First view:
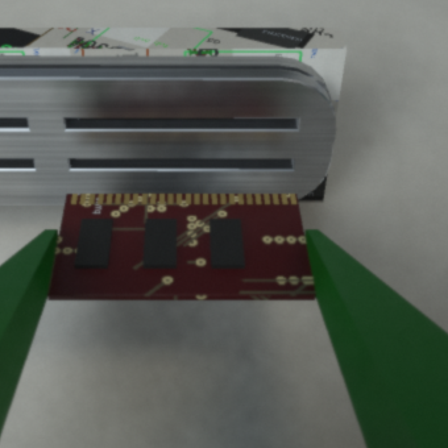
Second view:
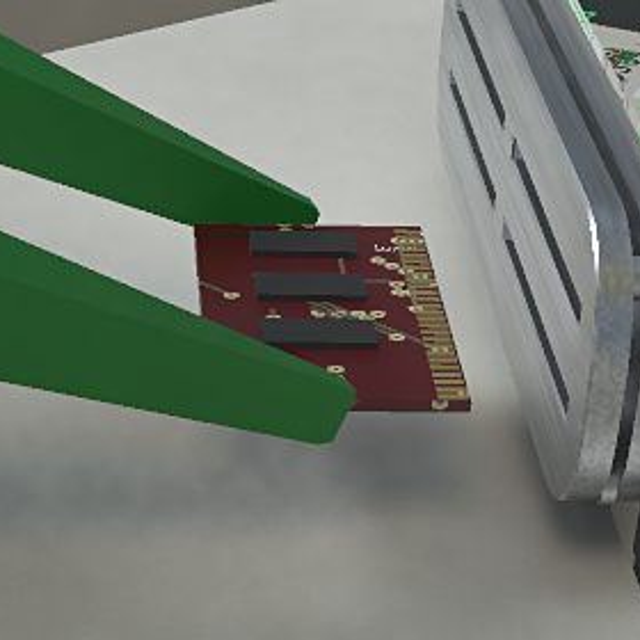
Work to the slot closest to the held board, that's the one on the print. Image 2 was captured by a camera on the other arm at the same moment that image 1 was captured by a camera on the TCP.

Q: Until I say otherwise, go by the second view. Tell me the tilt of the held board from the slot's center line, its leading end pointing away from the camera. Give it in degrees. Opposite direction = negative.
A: 0
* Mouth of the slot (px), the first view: (181, 164)
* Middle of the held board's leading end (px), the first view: (181, 195)
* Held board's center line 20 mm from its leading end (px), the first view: (181, 256)
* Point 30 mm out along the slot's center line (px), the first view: (181, 250)
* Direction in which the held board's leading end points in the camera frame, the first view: [0.00, -0.61, 0.79]
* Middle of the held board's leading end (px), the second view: (444, 313)
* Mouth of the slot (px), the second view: (532, 313)
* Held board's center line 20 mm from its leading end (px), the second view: (290, 310)
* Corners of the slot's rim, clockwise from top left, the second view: (504, 219), (568, 398), (565, 421), (501, 240)
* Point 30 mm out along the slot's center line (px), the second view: (301, 309)
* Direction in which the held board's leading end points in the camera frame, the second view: [1.00, 0.01, 0.02]
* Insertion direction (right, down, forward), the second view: [1.00, 0.01, 0.02]
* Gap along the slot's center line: 0.011 m
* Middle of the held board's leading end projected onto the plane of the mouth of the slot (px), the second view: (532, 314)
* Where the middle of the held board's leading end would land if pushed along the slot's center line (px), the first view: (181, 165)
